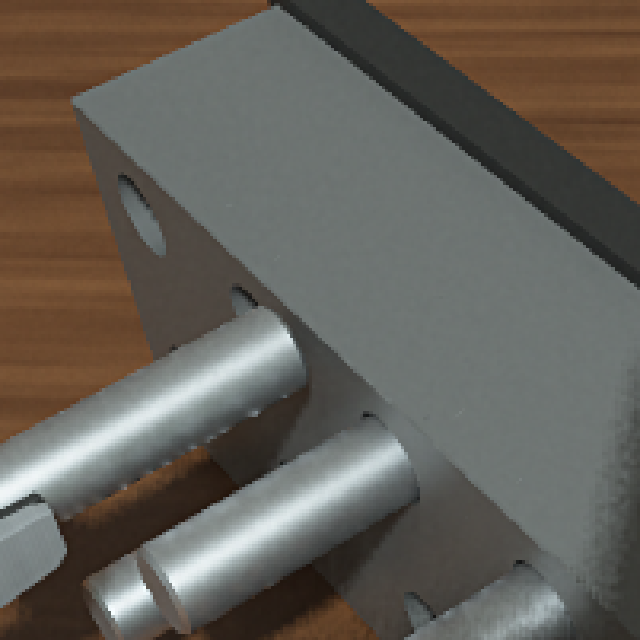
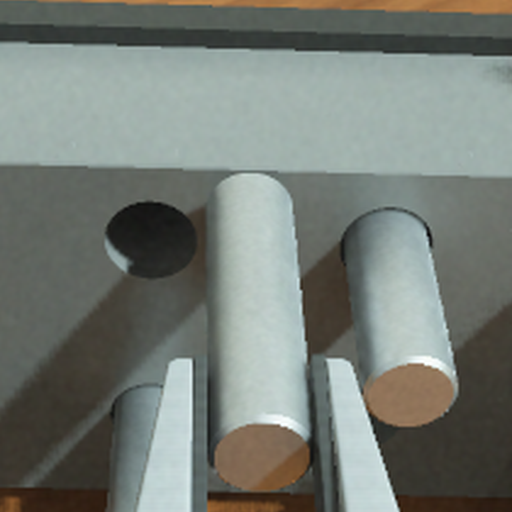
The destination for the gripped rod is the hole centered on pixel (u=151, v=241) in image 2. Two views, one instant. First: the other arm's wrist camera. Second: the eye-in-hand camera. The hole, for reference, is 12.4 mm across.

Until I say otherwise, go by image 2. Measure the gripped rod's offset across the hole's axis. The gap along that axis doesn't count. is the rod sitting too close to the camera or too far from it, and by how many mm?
too close to the camera, 6.6 mm
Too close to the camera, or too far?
Too close.
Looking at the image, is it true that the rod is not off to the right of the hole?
No
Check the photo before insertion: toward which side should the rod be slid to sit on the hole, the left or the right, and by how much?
The left, 12.8 mm
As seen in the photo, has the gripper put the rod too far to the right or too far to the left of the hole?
It has put it too far to the right.
